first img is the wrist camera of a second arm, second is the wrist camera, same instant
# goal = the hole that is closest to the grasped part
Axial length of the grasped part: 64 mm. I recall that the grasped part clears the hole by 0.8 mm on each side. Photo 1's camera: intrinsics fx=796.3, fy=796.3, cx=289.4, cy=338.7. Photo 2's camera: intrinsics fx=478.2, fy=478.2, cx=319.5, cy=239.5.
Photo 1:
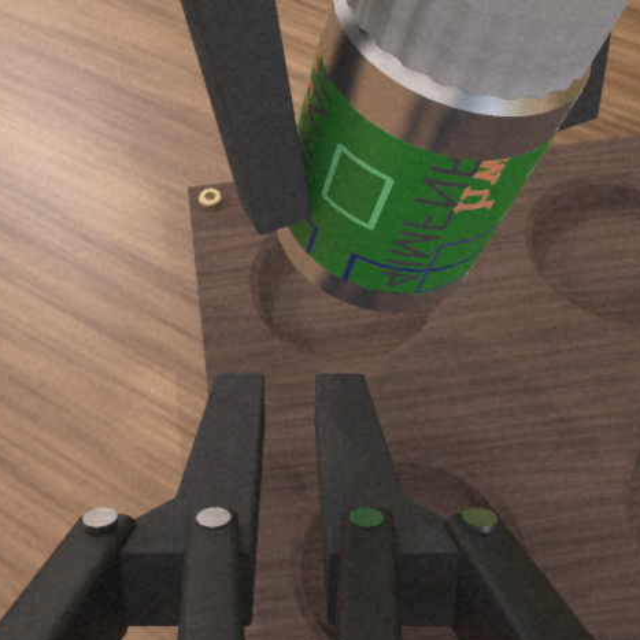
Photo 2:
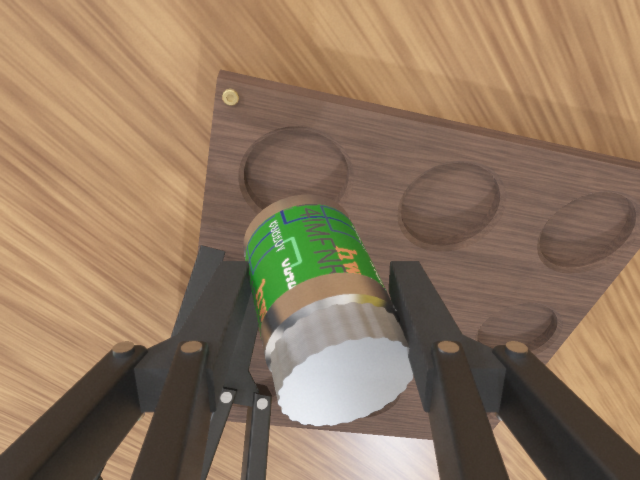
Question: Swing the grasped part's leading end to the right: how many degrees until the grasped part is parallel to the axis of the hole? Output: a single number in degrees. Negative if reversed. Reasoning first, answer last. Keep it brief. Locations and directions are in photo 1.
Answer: Leading end at [372, 235]
50 mm back along its center line: [464, 22]
If it were straight, that would be at [398, 24]
The difference has a component of 66.8 px to the right
At about 6.73 px/mm, that's 66.8 / 6.73 = 9.9 mm
Its tail end leans asin(9.9 / 50) = 11° that way, so its leading end points to the left
=> +11
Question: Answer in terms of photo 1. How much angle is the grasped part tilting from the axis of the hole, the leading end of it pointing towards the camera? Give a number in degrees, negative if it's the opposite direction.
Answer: +4
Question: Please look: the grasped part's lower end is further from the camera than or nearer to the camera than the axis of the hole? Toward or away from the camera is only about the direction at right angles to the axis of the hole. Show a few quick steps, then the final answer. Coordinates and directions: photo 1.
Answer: Photo 1: leading end at [372, 235], hole at [347, 278]
Photo 2: leading end at [297, 237], hole at [296, 180]
Let g be the gap along the axis, d the offset away from photo 1's camera, and s the offset to the right in photo 1
s ≈ 4.3 mm
In photo 1 it looks 9.0 mm out along the axis: 0.58 g + 0.81 d - 0.02 s = 9.0
In photo 2 it looks 20.9 mm out along the axis: 0.5 g - 0.76 d + 0.41 s = 20.9
Solving: g = 26.5 mm, d = -7.8 mm
=> Nearer
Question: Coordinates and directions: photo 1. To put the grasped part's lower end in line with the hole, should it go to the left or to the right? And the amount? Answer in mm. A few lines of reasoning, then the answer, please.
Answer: Leading end at [372, 235], hole at [347, 278]
Gap along the axis ≈ 26.4 mm
Pushed straight in, it lands at [363, 307]
Its miss has a component of 18.6 px to the right
Scale that way ≈ 4.29 px/mm
Offset = 18.6 / 4.29 = 4.3 mm
=> Left, 4.3 mm
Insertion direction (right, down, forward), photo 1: [0.01, 0.52, 0.86]
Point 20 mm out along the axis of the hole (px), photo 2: [297, 208]
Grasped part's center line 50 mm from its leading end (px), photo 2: [334, 344]
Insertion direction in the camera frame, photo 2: [-0.05, -0.61, 0.79]
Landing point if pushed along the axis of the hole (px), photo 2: [297, 199]
